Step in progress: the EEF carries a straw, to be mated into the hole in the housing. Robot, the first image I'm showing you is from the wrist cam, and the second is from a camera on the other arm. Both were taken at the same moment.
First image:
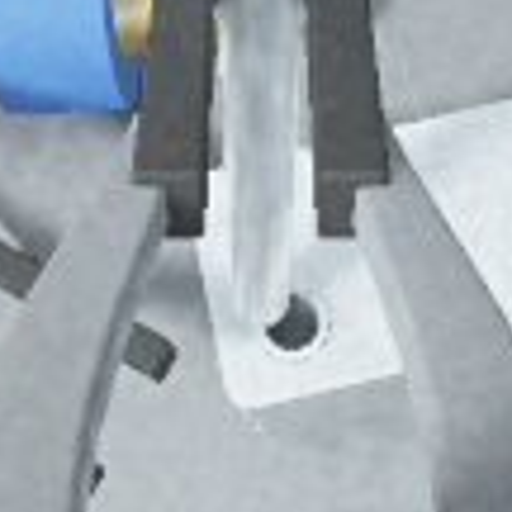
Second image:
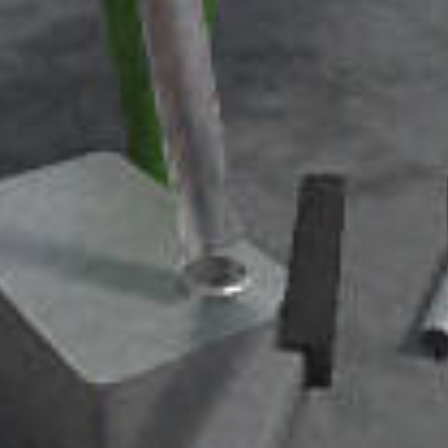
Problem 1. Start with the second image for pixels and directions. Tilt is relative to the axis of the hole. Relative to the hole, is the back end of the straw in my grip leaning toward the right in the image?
No
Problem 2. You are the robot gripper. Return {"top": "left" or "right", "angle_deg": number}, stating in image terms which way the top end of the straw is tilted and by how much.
{"top": "left", "angle_deg": 8}
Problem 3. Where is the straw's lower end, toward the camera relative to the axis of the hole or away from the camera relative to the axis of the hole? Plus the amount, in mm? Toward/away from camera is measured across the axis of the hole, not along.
4.9 mm toward
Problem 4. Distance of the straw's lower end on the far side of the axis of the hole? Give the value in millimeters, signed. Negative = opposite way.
-4.9
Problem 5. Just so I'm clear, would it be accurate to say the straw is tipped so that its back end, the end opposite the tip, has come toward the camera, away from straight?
No
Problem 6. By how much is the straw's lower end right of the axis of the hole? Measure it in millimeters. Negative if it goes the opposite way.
-0.6
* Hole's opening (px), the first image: (292, 322)
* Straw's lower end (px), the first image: (260, 299)
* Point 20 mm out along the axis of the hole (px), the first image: (281, 297)
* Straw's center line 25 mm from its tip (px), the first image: (260, 243)
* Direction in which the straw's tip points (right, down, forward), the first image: [0.00, 0.49, 0.87]
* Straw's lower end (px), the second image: (211, 242)
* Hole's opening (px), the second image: (215, 270)
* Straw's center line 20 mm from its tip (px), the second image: (188, 115)
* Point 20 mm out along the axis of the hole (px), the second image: (213, 152)
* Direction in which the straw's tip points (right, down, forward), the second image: [0.08, 0.89, 0.46]
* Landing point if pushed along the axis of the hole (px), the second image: (212, 287)
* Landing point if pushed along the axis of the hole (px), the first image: (265, 309)
